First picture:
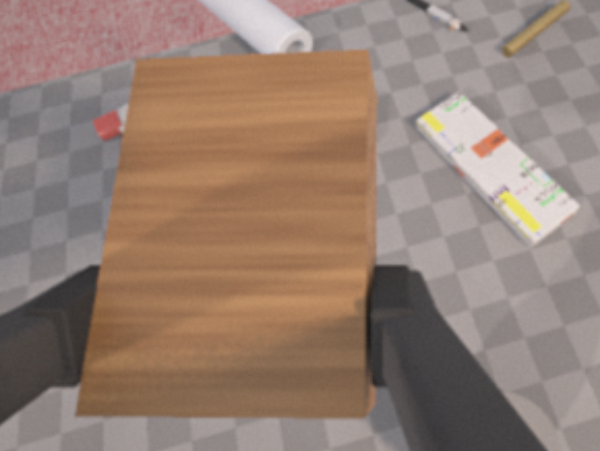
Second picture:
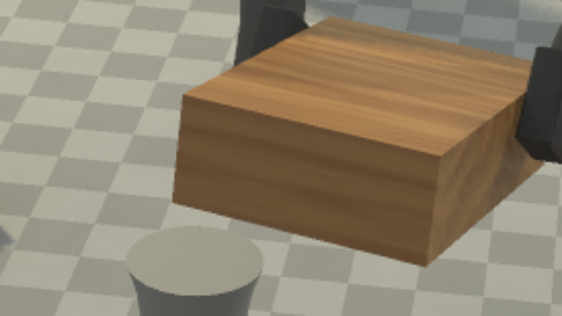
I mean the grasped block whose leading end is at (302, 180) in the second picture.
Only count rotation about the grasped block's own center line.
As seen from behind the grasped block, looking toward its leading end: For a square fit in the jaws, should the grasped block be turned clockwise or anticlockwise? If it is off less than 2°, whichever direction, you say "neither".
Clockwise
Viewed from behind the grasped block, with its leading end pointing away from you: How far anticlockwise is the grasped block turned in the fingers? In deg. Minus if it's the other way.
4.0
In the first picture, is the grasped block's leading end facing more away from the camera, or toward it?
Away
